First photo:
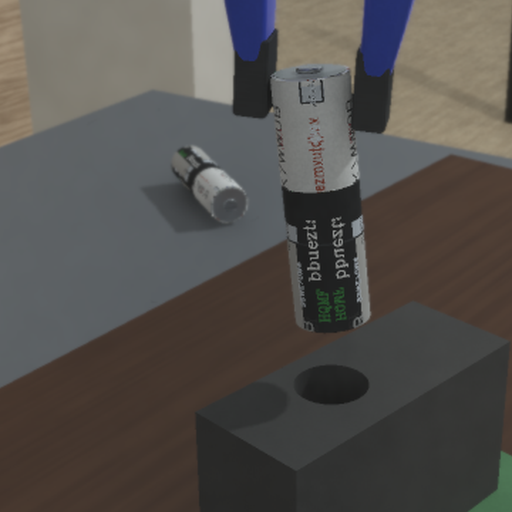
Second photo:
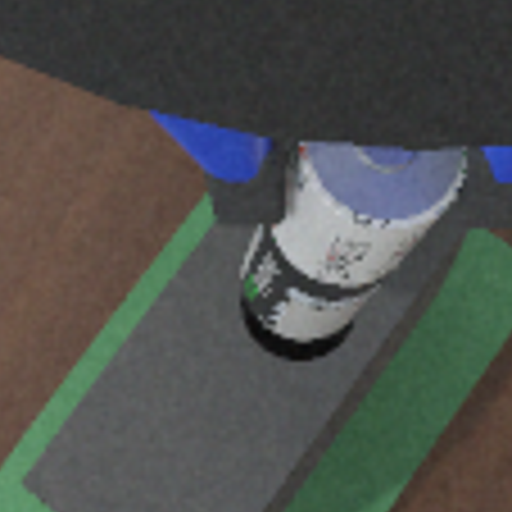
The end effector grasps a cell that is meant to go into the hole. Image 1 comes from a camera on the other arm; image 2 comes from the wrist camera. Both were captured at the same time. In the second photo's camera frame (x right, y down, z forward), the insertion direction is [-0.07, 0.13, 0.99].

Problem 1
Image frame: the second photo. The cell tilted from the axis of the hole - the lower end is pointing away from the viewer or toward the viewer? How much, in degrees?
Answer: away, 3 deg
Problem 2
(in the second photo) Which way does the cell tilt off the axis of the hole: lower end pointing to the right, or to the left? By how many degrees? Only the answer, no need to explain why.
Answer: left, 6 deg
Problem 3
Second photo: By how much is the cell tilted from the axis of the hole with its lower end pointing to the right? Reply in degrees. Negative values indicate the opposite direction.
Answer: -6
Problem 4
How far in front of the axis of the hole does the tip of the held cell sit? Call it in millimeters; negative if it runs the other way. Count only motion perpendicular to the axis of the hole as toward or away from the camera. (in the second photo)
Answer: +2
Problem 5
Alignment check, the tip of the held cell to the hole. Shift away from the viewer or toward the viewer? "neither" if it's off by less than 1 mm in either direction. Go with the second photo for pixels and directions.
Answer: away
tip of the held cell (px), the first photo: x=333, y=318
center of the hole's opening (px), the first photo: x=331, y=384
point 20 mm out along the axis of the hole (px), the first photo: x=332, y=322
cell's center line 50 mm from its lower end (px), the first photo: x=317, y=145
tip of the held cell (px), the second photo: x=302, y=279
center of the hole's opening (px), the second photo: x=299, y=304
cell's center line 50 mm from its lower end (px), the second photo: x=355, y=193
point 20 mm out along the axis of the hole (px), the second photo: x=303, y=271
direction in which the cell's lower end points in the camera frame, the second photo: [-0.17, 0.07, 0.98]
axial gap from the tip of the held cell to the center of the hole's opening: 21 mm
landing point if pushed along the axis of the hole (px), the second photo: x=299, y=312
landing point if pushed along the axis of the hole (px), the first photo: x=332, y=381
